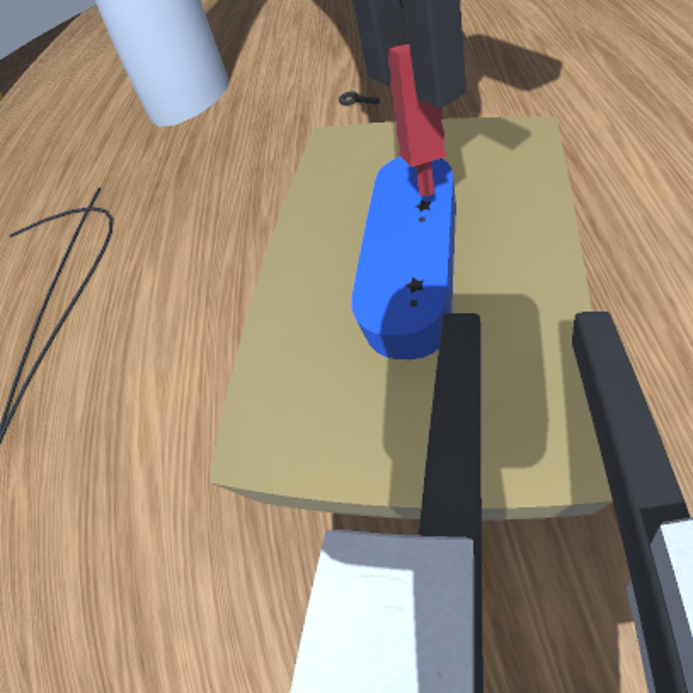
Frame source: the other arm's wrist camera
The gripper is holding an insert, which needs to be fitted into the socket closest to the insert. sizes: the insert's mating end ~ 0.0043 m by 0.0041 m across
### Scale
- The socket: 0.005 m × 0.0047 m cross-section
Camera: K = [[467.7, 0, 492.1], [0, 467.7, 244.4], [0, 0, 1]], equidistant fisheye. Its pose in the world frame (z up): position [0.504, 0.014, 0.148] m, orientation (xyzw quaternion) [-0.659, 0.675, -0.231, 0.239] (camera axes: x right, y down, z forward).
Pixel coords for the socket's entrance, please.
[423, 205]

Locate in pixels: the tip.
[426, 193]

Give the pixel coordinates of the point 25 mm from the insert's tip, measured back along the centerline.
[418, 113]

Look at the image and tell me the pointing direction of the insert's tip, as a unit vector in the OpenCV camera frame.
[0.02, 0.78, 0.62]

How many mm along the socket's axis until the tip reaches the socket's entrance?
6 mm

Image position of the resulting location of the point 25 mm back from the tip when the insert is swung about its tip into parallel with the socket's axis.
[415, 124]

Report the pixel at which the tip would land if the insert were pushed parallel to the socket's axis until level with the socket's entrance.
[429, 207]

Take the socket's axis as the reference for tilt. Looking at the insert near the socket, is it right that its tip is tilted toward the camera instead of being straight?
Yes

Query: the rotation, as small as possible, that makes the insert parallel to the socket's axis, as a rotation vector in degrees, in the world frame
[0, -13, 0]

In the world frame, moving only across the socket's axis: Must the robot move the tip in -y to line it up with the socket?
No

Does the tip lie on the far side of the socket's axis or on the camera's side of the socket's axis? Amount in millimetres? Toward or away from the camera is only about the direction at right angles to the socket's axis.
Camera's side, 1 mm

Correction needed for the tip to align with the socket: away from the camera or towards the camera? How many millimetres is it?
Away, 1 mm

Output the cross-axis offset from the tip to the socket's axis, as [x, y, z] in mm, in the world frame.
[0.7, 1.7, 0.0]

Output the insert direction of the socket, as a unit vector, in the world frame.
[0.00, 0.00, -1.00]

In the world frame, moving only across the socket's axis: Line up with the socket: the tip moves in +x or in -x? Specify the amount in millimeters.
+x, 1 mm

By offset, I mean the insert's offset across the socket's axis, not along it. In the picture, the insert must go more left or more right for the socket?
More left

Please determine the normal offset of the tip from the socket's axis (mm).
2 mm
